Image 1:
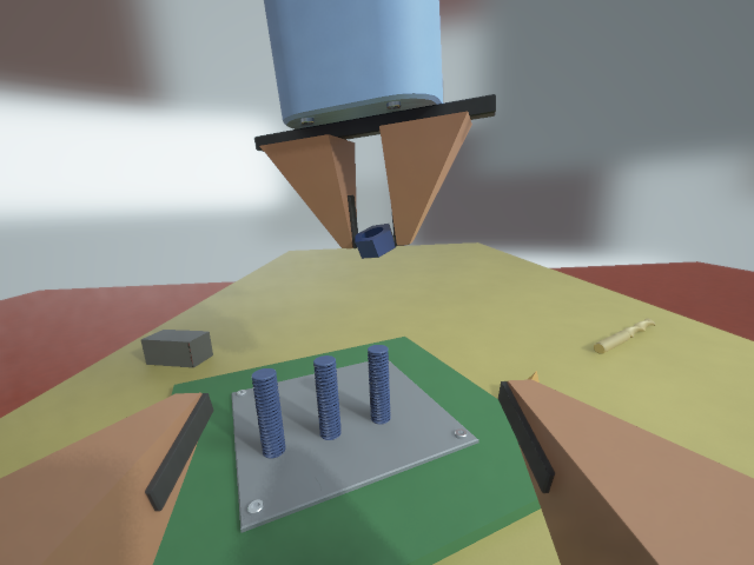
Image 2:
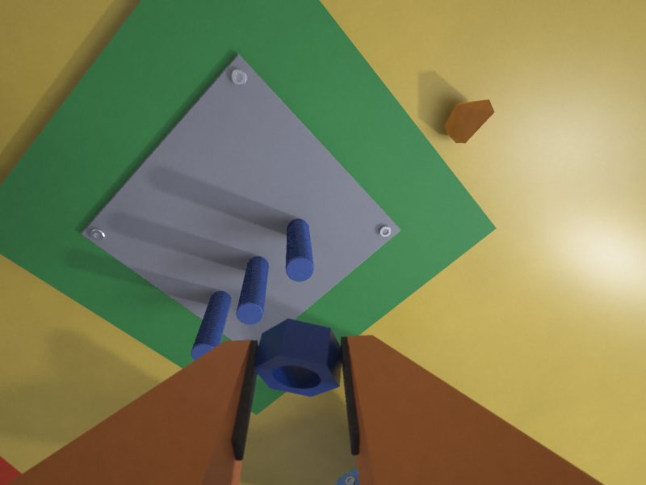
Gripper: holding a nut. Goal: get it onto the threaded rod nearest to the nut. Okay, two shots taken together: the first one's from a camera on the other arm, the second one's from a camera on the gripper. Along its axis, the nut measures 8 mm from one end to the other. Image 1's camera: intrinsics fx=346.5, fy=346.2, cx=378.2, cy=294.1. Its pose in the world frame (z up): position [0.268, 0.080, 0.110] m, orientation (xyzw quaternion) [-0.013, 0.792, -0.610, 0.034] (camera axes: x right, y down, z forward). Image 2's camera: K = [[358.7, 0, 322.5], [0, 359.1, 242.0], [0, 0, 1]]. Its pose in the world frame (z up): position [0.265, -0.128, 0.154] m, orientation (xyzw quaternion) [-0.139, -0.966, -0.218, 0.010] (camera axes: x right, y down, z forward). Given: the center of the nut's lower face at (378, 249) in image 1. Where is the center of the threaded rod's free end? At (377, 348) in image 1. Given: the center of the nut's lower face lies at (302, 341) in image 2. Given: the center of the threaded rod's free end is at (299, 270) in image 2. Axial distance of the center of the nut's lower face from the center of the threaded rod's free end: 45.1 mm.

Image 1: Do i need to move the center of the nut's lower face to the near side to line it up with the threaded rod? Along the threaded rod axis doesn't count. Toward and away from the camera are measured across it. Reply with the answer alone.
Yes
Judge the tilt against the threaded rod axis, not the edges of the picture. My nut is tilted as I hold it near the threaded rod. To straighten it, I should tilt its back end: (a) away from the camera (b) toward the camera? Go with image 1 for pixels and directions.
a
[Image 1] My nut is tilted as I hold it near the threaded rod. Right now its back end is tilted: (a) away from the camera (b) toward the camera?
b
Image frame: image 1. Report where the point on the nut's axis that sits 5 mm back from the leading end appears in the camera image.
(374, 239)
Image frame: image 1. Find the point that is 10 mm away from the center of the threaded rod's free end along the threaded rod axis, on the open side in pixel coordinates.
(376, 328)
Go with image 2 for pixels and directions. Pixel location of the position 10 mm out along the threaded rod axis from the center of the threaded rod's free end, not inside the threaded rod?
(300, 285)
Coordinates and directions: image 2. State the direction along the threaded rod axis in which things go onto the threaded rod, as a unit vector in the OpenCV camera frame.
[-0.08, -0.42, 0.90]
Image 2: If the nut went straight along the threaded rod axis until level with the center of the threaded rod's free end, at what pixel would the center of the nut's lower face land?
(298, 251)
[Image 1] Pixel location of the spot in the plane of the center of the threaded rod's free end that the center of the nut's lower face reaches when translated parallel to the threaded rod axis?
(382, 342)
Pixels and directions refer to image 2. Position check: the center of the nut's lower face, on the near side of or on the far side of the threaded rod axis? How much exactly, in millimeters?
Near side, 7 mm
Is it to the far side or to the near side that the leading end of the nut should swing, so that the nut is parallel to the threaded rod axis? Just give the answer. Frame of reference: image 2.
Far side
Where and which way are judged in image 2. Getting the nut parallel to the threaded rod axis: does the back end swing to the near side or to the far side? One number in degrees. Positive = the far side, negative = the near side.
-19.8
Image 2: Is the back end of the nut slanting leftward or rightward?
It slants leftward.
